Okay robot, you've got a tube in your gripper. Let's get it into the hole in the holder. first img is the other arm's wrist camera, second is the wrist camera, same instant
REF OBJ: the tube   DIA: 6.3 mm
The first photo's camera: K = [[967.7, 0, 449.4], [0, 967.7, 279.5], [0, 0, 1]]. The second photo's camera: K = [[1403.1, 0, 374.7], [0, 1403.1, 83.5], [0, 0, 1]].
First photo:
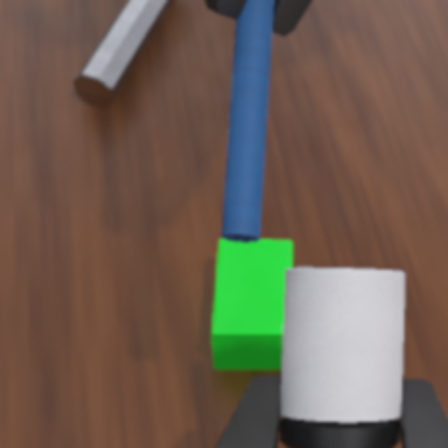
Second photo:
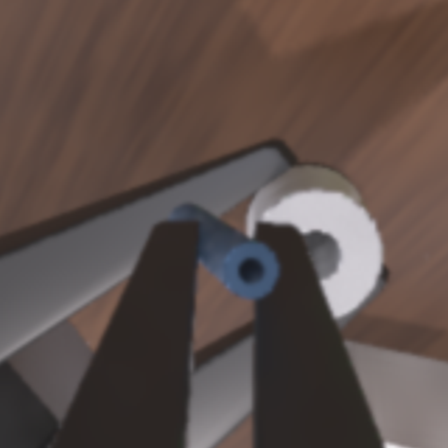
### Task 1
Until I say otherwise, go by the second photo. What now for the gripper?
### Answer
Swing the tube's rear end 8 degrees left and 6 degrees down in the image, pivoting on its tip. Shift the tube 20.1 mm right and 6.6 mm down in the image. Then push it straight in.
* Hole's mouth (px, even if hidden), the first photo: [345, 270]
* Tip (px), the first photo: [240, 238]
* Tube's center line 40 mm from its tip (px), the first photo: [254, 17]
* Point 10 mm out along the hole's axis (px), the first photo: [347, 215]
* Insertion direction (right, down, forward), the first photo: [-0.03, 1.00, -0.02]
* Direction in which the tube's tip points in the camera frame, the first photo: [-0.02, 0.98, -0.20]
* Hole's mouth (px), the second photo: [315, 255]
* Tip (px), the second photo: [188, 223]
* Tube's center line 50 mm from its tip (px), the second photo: [233, 257]
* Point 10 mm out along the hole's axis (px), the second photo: [319, 269]
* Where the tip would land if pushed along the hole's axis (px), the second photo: [189, 218]
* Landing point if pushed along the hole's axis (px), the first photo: [239, 265]
